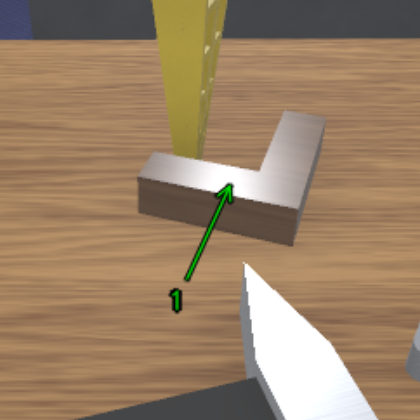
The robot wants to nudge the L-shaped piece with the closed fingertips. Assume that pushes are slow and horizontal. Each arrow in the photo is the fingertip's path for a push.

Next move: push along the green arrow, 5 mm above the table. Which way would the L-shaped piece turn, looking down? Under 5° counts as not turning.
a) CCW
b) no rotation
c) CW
c
